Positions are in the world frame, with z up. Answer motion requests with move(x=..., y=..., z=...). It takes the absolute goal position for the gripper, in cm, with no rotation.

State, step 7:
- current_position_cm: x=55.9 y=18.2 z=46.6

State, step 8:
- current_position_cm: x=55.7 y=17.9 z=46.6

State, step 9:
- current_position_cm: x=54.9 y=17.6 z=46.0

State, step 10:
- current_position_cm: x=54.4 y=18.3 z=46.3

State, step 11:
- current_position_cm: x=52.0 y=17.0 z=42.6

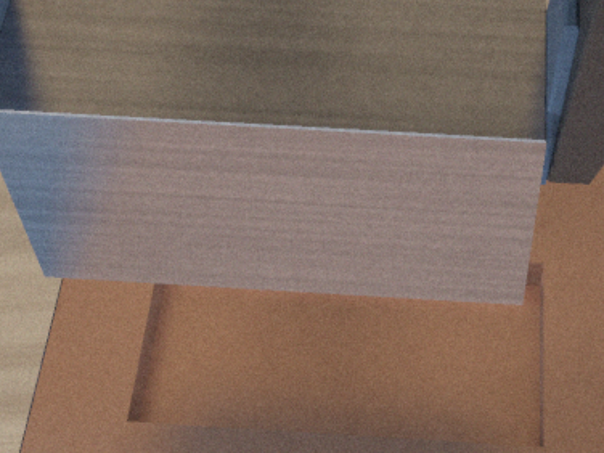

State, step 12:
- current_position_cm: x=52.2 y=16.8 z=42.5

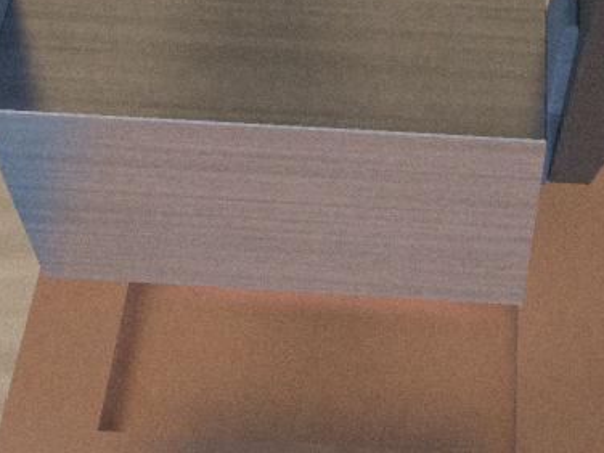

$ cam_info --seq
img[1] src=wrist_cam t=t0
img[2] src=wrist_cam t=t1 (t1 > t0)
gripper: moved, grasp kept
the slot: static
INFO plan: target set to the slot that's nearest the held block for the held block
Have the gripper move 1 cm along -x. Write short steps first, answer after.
Now at x=52.2 y=16.8 z=42.5
Move by x=-1.0 y=0.0 z=0.0
x: 52.2 - 1.0 = 51.2
y: 16.8 + 0.0 = 16.8
z: 42.5 + 0.0 = 42.5
Answer: move(x=51.2, y=16.8, z=42.5)
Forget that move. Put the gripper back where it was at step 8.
move(x=55.7, y=17.9, z=46.6)
